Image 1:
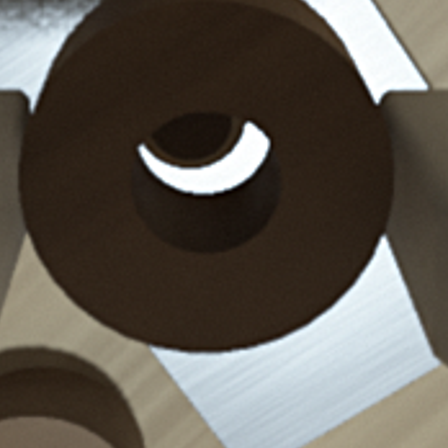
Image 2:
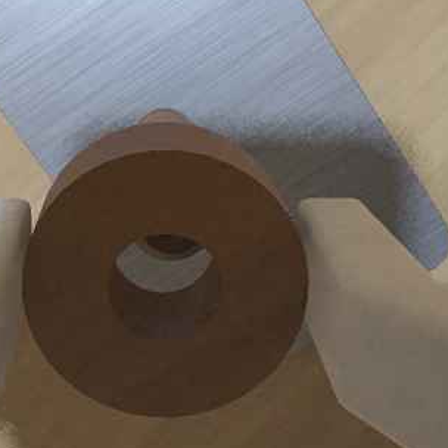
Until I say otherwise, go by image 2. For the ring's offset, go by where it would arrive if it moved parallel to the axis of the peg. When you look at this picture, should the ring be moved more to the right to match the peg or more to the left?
right

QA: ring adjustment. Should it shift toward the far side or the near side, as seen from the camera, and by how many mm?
Near side, 1 mm

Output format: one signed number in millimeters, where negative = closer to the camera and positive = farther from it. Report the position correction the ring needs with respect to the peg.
-1

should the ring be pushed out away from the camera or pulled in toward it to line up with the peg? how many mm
pulled in toward the camera, 1 mm
